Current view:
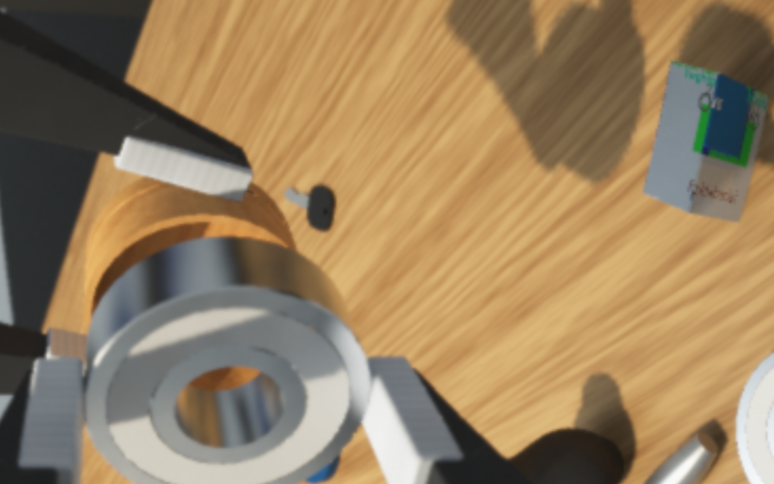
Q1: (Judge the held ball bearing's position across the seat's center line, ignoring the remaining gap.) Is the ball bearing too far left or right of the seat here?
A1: right

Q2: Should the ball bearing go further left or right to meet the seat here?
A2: left

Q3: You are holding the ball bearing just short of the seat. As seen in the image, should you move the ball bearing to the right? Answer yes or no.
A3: No

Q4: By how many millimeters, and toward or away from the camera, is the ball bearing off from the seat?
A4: 16 mm toward the camera.
